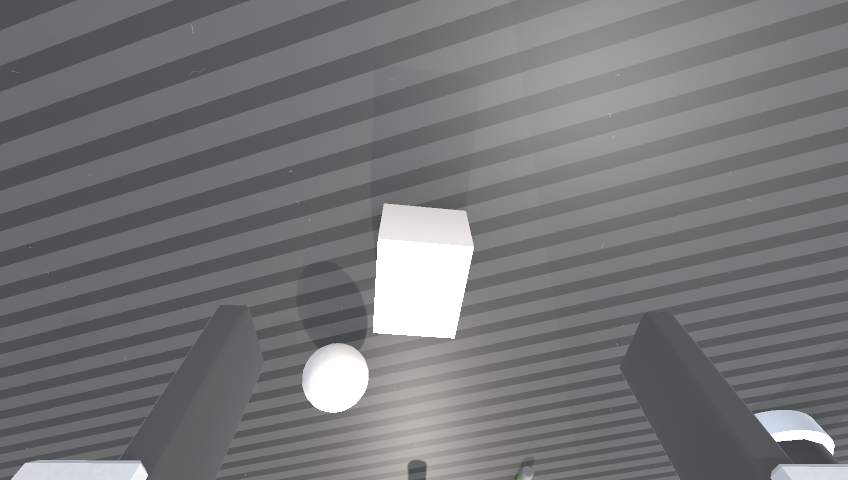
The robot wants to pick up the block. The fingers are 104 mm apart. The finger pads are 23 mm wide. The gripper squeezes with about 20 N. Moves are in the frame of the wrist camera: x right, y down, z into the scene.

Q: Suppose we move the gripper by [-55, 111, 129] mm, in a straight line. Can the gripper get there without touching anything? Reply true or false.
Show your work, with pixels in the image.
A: Path of the gripper's tip: [446, 335] to [345, 463]
Height above the table: 107 mm to 56 mm
Nothing is in the way.
Answer: true

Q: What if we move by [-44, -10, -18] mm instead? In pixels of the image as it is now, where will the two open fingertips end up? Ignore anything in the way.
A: [36, 310] and [484, 317]

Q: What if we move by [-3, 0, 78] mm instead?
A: [322, 293] and [535, 297]
